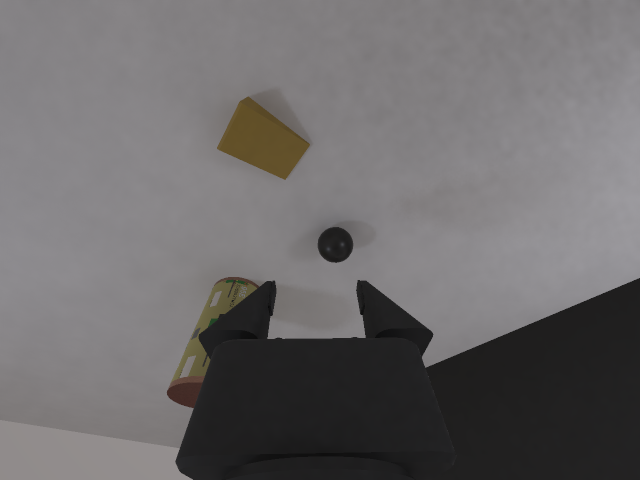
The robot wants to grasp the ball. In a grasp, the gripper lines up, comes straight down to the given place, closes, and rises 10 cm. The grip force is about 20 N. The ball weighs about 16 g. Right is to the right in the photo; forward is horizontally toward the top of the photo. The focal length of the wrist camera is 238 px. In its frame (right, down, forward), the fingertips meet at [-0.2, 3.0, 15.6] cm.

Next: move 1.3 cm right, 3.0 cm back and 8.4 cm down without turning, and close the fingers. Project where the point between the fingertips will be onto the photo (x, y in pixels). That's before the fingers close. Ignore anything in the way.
[329, 242]

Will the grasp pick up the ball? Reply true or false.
true

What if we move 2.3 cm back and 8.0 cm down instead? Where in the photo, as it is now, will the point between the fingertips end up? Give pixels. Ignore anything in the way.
[316, 239]

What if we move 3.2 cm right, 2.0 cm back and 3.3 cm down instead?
[355, 271]

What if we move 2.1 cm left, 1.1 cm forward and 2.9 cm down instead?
[287, 244]

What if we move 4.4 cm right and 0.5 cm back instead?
[381, 289]
